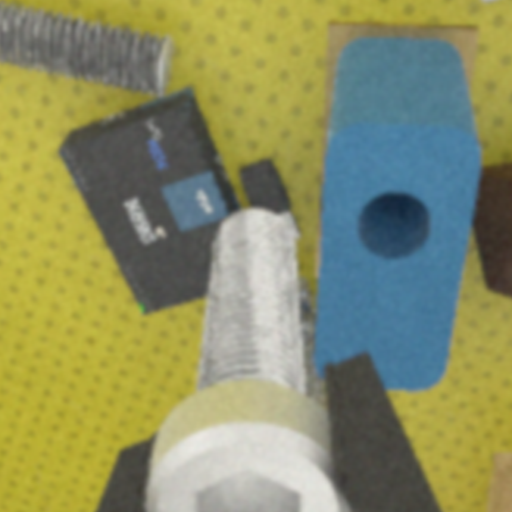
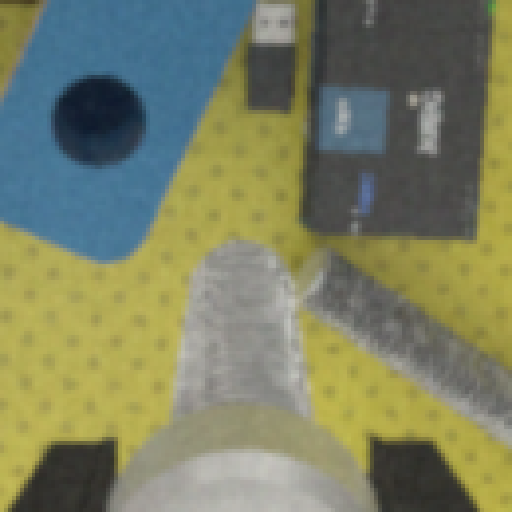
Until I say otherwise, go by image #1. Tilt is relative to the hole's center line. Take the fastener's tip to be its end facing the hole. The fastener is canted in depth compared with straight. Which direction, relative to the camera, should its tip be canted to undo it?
Toward the camera
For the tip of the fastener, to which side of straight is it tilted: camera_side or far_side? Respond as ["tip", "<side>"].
["tip", "far_side"]
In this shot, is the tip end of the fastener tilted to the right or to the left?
It's tilted to the left.
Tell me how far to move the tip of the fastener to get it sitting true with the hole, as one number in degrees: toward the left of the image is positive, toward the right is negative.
-5°
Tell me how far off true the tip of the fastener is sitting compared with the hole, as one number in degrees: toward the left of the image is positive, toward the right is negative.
5°
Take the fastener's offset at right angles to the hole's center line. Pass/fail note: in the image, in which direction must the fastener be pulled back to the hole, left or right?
Right
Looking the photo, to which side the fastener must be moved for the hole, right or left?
Right
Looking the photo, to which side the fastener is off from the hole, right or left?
Left
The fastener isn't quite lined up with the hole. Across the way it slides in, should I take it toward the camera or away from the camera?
away
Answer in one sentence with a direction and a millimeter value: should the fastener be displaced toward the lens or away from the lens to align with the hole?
It should be displaced 13 mm away from the lens.
